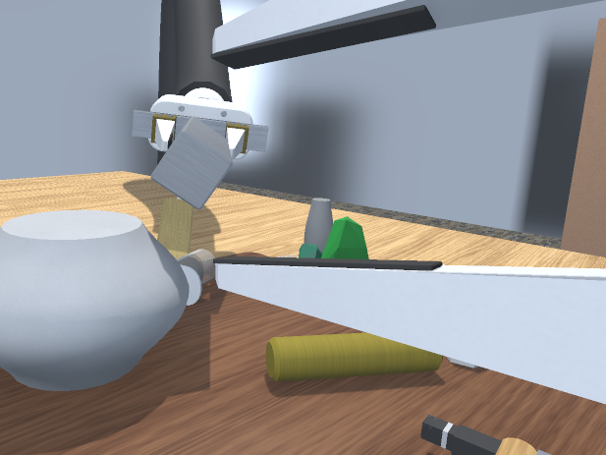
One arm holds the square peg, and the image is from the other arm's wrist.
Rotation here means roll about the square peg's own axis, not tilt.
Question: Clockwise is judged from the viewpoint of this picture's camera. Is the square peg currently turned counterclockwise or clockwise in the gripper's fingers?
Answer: Clockwise
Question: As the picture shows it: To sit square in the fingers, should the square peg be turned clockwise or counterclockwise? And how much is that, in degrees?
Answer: Counterclockwise, 28.0°
